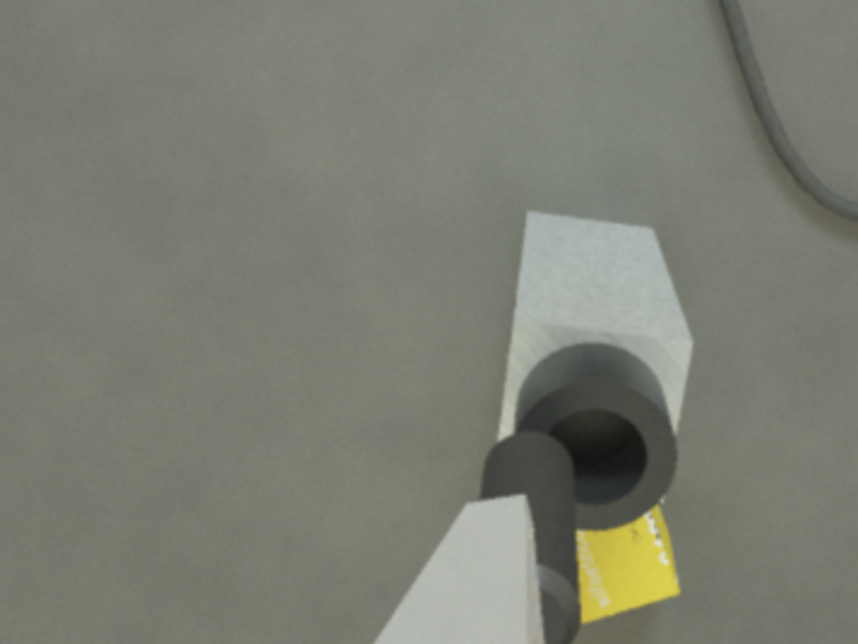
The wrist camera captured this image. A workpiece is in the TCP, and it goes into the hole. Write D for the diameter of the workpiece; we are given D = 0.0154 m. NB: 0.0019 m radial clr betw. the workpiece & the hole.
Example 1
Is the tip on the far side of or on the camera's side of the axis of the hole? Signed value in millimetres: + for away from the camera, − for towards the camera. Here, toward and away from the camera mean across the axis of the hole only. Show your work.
Tip at (528, 468), hole at (594, 457)
Gap along the axis ≈ 6.6 mm
Pushed straight in, it lands at (529, 450)
Its miss has a component of 8.0 px towards the camera
Scale that way ≈ 5.08 px/mm
Offset = 8.0 / 5.08 = 1.6 mm
Final answer: -1.6
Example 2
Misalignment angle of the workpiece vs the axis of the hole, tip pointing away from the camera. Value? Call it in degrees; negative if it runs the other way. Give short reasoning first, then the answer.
Tip at (528, 468)
10 mm back along its center line: (527, 494)
If it were straight, that would be at (526, 496)
The difference has a component of 2.2 px towards the camera
At about 5.49 px/mm, that's 2.2 / 5.49 = 0.4 mm
Its tail end leans asin(0.4 / 10) = 2° that way, so its tip points away from the camera
Final answer: 2
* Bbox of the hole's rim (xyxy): [541, 408, 647, 505]
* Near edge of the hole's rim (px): (594, 408)
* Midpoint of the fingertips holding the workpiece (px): (515, 585)
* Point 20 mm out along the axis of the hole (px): (598, 514)
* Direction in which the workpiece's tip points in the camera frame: [-0.03, -0.25, 0.97]
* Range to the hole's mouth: 18.9 cm
